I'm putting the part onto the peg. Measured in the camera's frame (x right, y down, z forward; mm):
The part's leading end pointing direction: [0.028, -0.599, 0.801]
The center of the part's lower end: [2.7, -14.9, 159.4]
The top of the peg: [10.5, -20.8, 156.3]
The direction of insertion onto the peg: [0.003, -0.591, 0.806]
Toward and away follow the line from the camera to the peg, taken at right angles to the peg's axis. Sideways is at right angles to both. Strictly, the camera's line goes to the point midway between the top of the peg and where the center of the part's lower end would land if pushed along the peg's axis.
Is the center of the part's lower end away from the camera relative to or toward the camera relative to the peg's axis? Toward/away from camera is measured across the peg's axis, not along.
Away
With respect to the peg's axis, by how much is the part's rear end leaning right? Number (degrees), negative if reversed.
-1
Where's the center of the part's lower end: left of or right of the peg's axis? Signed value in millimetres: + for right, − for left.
-8.3
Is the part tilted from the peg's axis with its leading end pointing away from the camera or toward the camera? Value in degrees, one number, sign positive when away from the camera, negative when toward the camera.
0
